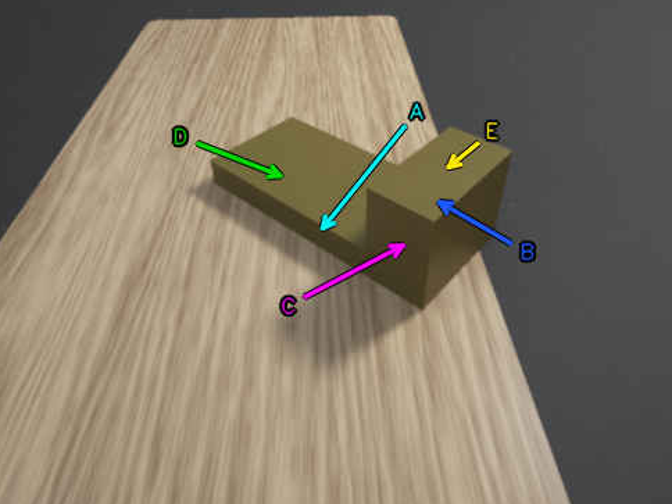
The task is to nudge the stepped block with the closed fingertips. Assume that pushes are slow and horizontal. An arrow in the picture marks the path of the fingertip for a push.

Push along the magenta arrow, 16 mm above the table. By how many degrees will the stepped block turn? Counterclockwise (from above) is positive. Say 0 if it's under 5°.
14
